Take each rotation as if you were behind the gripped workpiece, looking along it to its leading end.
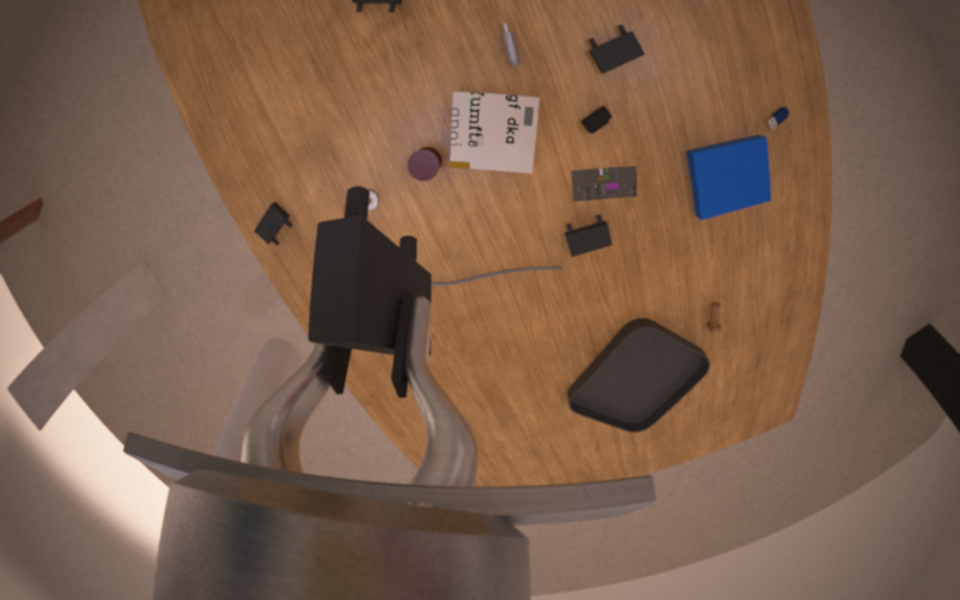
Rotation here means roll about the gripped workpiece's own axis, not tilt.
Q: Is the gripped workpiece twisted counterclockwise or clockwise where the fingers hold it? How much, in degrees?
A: Counterclockwise, 12°

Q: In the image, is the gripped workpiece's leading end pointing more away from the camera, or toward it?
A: Away
